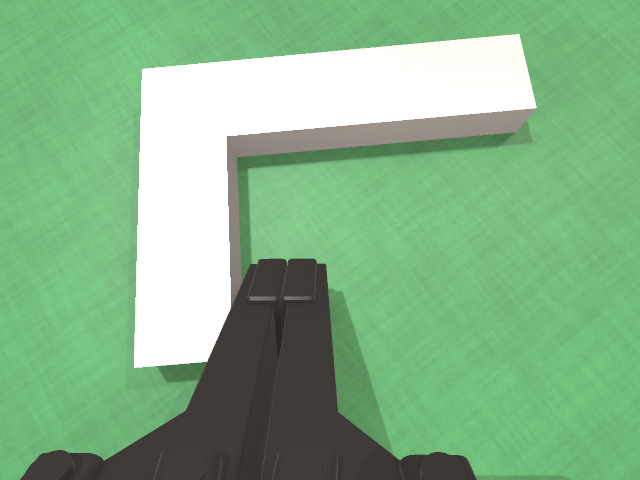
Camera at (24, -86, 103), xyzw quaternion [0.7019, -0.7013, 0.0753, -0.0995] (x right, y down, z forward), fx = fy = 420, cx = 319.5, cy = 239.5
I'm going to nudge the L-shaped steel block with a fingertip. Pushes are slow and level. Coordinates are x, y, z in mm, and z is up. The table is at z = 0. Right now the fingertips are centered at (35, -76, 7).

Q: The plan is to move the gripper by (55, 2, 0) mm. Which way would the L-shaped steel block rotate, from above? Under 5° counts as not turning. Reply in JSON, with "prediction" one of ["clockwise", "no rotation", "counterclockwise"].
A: {"prediction": "no rotation"}

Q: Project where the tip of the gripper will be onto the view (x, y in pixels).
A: (288, 87)

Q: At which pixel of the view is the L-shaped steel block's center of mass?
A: (286, 150)

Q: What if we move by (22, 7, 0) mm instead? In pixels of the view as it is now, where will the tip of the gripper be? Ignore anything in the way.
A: (264, 208)

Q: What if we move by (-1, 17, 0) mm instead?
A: (214, 306)

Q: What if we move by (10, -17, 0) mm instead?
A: (363, 256)
